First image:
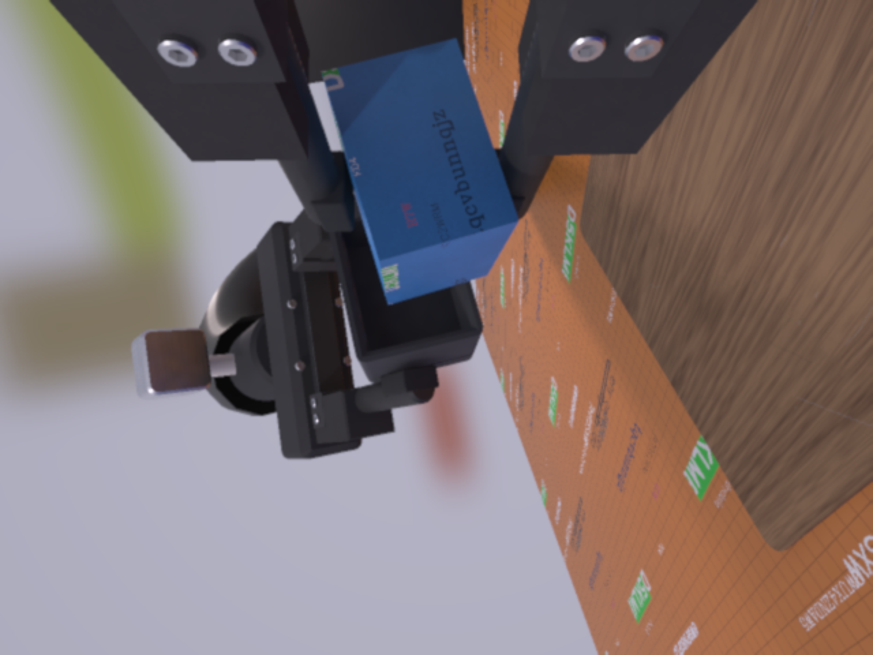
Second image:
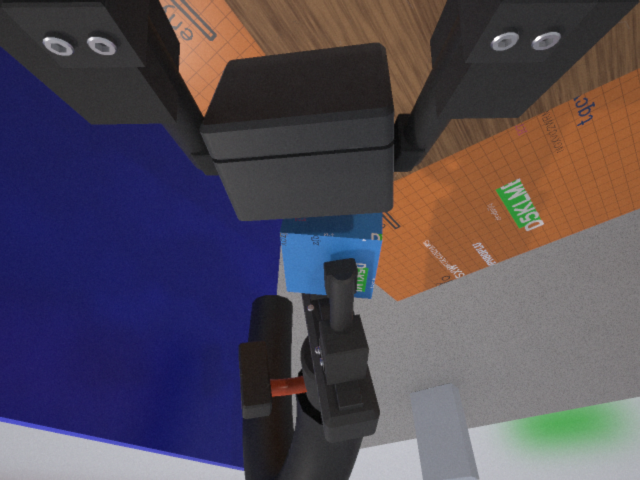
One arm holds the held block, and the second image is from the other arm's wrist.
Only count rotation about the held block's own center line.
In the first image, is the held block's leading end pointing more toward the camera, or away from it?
Away

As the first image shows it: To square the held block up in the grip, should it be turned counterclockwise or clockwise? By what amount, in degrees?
Clockwise, 16°

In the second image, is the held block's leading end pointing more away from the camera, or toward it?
Toward

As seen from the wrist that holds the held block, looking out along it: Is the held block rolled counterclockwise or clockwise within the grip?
Counterclockwise
